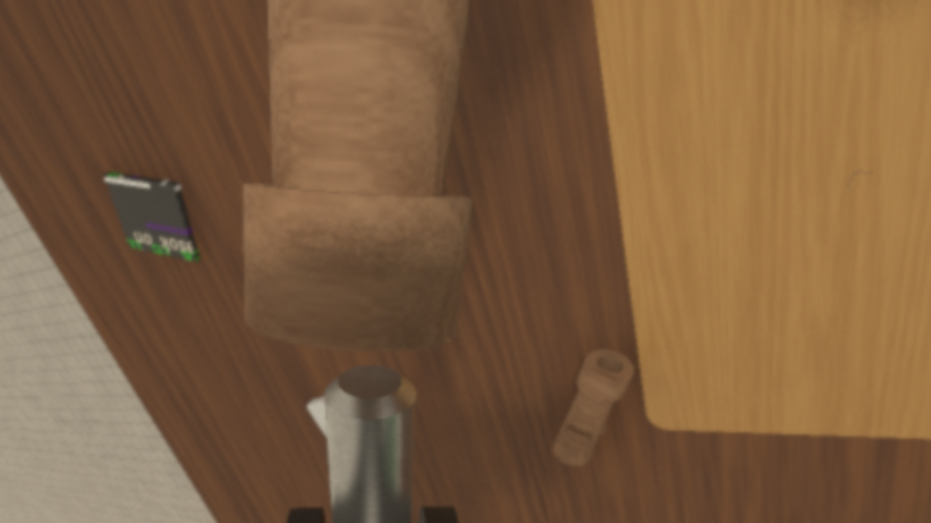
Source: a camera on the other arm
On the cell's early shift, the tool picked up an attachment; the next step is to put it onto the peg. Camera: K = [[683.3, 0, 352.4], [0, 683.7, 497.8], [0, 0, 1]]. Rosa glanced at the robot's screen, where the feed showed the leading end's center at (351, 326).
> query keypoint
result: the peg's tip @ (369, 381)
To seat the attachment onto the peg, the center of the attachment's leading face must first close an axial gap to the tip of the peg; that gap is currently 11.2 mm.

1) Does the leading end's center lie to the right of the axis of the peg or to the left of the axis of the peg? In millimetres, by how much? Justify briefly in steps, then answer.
Leading end at (351, 326), peg at (369, 381)
Gap along the axis ≈ 11.2 mm
Pushed straight on, it lands at (354, 421)
Its miss has a component of 16.5 px left
Scale that way ≈ 8.82 px/mm
Offset = 16.5 / 8.82 = 1.9 mm
Answer: Left, 1.9 mm

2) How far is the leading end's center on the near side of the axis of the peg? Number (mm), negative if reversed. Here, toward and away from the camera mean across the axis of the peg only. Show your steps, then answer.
Leading end at (351, 326), peg at (369, 381)
Gap along the axis ≈ 11.2 mm
Pushed straight on, it lands at (354, 421)
Its miss has a component of 40.2 px to the near side
Scale that way ≈ 4.8 px/mm
Offset = 40.2 / 4.8 = 8.4 mm
Answer: 8.4

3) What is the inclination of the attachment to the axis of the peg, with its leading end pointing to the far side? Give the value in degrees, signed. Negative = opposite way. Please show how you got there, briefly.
If it were straight, the attachment would be seen about 63° from end-on
It's seen about 79° from end-on
Its back end leans 79 - 63 = 16° to the far side, so its leading end points to the near side
Answer: -16

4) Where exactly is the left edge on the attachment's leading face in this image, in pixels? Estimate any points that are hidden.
(246, 320)

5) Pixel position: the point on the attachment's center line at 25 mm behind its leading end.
(367, 20)

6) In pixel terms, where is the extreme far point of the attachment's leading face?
(349, 308)

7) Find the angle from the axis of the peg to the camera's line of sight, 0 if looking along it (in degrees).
59°
